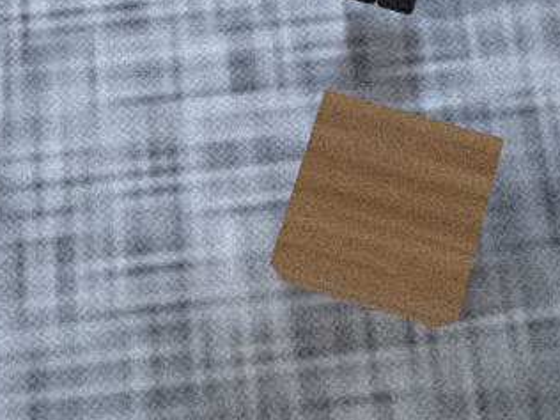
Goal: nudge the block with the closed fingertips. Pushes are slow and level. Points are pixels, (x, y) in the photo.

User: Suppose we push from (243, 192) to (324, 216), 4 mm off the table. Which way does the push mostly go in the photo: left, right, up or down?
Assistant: right

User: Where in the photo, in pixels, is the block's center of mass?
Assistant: (384, 217)

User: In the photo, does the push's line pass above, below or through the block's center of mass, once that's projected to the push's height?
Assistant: Through it

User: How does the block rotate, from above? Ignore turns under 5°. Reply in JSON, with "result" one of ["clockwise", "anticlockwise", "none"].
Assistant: {"result": "none"}
